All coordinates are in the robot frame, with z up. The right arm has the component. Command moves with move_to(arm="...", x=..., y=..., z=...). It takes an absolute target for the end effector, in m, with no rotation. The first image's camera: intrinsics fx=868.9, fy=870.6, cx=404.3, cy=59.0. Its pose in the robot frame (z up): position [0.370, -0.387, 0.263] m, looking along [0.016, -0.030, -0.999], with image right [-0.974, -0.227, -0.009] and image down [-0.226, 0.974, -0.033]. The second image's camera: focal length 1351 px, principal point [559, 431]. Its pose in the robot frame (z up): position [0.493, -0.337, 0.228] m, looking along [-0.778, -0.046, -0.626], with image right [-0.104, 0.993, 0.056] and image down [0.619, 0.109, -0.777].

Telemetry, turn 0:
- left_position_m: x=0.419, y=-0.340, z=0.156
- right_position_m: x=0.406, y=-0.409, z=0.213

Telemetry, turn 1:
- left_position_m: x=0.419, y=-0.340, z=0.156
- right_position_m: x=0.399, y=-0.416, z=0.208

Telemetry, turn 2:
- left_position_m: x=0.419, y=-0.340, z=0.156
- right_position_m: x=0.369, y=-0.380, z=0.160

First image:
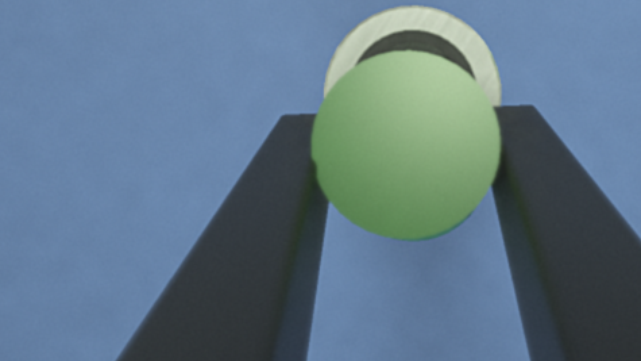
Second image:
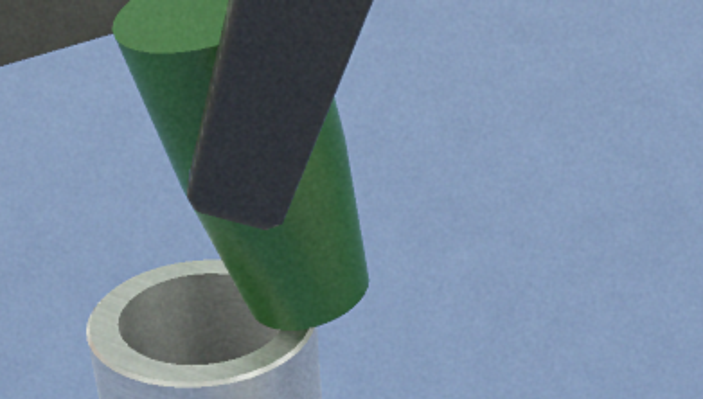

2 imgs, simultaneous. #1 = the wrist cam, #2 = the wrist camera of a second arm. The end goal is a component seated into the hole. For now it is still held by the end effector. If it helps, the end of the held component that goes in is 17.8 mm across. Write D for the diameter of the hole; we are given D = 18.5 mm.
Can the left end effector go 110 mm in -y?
move_to(arm="left", x=0.419, y=-0.450, z=0.156)
